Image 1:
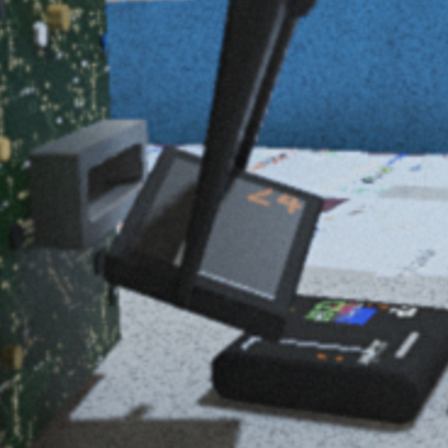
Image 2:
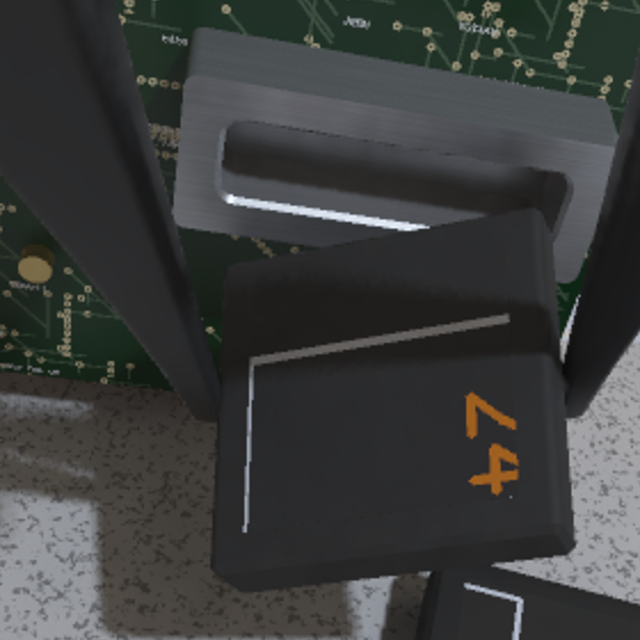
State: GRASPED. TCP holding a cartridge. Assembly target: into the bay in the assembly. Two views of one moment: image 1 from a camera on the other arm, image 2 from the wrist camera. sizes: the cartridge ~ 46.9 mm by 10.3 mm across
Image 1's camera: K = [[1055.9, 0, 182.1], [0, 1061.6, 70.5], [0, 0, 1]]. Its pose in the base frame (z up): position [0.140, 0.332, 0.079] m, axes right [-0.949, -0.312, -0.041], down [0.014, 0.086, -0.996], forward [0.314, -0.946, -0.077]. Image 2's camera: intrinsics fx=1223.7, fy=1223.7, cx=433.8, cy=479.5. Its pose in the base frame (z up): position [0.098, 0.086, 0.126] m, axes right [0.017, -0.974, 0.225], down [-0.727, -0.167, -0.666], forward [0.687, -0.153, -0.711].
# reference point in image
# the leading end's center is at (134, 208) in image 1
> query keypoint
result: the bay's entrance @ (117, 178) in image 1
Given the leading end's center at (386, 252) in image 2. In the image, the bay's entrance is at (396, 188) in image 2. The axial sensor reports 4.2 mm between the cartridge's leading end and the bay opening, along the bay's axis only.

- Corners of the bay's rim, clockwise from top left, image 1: (87, 171), (141, 142), (143, 183), (90, 221)
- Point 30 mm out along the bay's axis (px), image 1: (227, 178)
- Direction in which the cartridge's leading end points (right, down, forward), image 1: [-0.94, -0.30, 0.16]
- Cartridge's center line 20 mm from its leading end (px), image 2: (388, 375)
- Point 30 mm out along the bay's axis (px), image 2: (406, 327)
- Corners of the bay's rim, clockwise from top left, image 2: (227, 121), (573, 179), (548, 247), (217, 197)
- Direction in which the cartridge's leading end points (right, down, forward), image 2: [-0.03, -0.92, 0.39]
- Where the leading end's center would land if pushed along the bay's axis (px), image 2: (385, 234)
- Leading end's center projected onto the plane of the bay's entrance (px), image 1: (119, 208)

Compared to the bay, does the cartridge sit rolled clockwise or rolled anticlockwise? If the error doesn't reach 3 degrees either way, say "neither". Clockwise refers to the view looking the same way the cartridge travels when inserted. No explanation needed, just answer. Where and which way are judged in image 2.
Anticlockwise

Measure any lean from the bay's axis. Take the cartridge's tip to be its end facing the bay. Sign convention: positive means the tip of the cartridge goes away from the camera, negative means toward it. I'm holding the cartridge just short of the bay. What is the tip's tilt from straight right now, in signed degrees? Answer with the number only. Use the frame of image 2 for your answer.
-19.0

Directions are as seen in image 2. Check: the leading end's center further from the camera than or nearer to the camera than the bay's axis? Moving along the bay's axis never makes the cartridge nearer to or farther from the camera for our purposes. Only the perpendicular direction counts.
Further

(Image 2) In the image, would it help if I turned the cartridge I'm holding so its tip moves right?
No

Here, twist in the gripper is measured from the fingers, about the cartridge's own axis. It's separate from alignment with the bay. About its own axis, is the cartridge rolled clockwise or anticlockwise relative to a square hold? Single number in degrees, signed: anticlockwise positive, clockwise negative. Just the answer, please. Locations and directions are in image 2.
17.7
